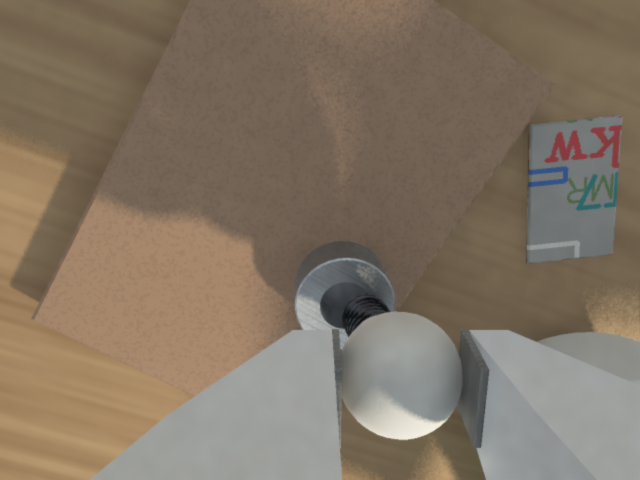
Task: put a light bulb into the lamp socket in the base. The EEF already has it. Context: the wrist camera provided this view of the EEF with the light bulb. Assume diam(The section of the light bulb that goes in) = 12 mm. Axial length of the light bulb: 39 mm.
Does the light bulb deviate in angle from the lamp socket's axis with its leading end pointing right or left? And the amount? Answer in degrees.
Left, 8°
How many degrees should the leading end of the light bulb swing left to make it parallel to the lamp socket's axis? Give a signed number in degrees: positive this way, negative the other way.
-8
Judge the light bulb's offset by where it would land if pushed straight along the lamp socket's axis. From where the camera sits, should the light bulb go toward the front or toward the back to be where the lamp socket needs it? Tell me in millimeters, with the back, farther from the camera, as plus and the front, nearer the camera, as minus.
-3 mm
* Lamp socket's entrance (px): (345, 305)
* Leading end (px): (364, 316)
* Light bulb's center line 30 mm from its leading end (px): (404, 382)
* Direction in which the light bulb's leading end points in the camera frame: [-0.19, -0.31, 0.93]
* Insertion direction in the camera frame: [-0.04, -0.32, 0.95]
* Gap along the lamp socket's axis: 1 mm
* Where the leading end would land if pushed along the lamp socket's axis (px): (364, 314)
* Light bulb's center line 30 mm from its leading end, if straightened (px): (382, 384)
